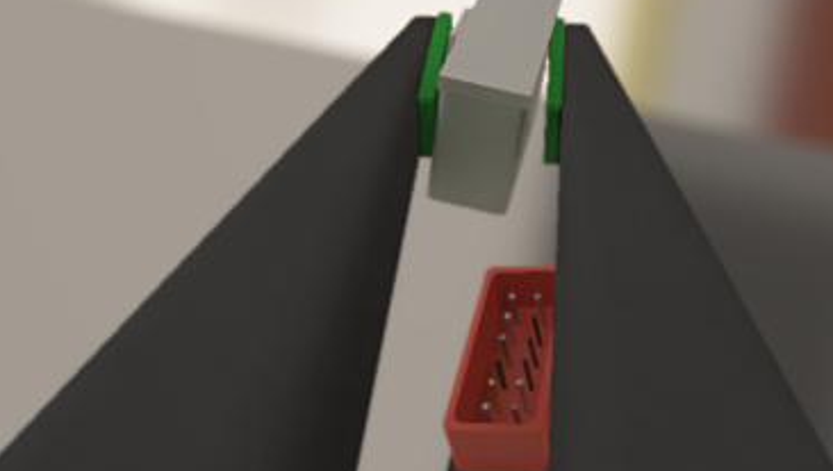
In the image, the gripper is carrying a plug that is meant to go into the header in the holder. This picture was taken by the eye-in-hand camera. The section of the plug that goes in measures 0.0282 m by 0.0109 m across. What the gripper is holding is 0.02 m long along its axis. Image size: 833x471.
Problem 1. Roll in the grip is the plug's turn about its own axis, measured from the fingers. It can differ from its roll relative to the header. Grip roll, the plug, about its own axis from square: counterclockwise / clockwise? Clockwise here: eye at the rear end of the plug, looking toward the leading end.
Clockwise

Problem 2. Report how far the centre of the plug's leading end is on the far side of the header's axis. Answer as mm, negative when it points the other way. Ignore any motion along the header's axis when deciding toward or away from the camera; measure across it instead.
8

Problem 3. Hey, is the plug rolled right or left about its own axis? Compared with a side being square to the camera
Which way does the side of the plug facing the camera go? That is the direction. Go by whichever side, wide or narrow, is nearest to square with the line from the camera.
Left

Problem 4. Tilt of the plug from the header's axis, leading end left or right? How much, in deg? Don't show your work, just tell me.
Left, 19°

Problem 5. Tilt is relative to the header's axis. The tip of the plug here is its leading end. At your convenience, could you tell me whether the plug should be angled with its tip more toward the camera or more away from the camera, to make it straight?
Toward

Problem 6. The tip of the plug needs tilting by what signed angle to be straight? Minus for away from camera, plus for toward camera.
+4°
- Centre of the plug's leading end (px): (486, 148)
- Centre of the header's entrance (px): (511, 340)
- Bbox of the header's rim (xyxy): [451, 270, 562, 424]
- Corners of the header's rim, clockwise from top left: (492, 271), (562, 270), (533, 424), (451, 422)
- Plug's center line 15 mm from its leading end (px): (502, 58)
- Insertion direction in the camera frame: [0.18, 0.88, 0.45]
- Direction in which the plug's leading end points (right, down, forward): [-0.16, 0.88, 0.45]
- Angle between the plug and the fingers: 95°
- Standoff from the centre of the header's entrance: 29 mm
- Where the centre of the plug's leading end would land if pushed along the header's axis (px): (523, 299)
